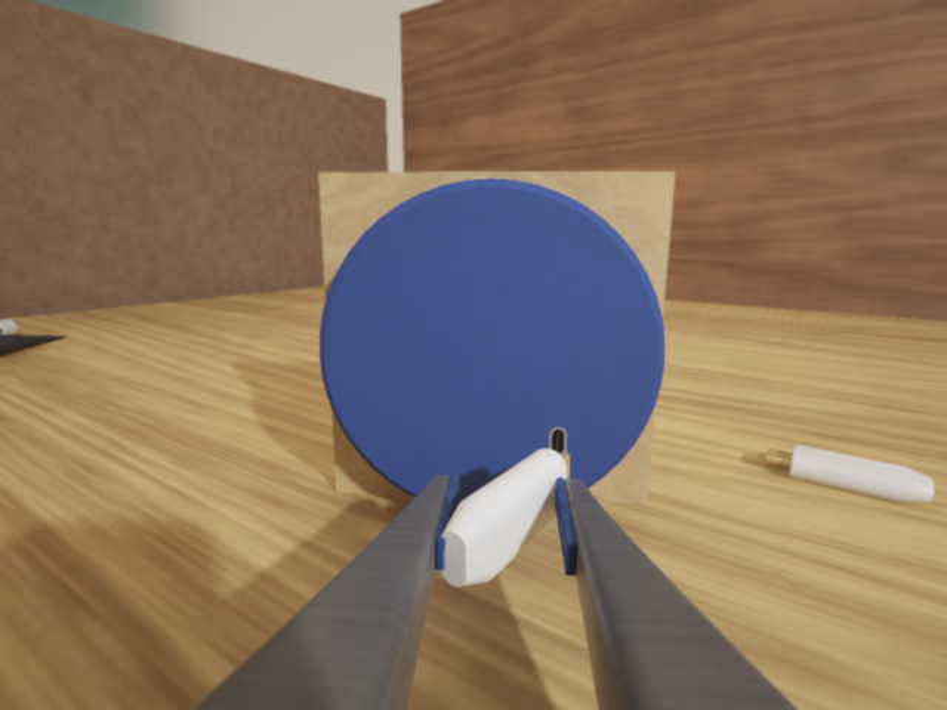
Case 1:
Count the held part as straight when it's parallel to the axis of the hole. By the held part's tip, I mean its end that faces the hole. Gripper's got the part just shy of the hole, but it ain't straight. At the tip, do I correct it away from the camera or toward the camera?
Toward
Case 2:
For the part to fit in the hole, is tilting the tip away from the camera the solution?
No
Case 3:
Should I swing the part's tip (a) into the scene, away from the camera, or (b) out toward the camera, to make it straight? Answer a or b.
b
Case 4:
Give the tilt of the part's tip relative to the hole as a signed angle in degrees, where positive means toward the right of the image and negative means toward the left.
+29°
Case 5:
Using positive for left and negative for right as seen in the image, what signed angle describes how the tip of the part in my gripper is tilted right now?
-29°
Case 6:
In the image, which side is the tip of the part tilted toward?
Right
